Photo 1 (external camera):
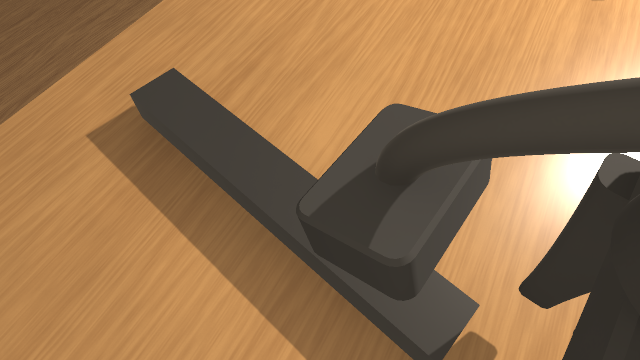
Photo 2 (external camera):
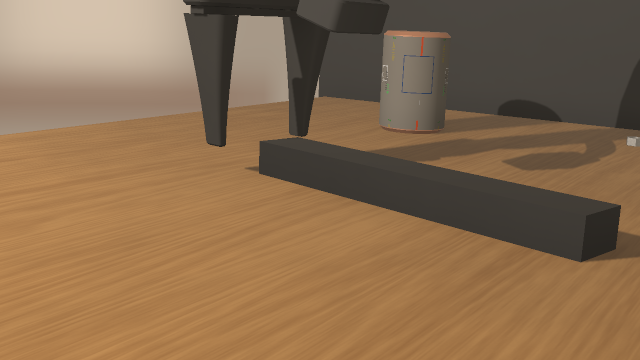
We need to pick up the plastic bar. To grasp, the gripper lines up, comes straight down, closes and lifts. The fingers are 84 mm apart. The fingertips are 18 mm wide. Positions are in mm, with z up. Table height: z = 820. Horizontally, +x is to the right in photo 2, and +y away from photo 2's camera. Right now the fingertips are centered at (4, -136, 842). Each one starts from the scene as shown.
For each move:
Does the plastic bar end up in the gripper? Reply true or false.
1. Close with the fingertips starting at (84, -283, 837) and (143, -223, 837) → true
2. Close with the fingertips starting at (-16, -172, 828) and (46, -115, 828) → false
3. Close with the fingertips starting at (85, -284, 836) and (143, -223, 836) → true
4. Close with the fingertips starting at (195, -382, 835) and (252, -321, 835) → false
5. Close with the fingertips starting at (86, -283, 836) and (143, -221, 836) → true
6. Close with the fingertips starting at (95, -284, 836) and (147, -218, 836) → true
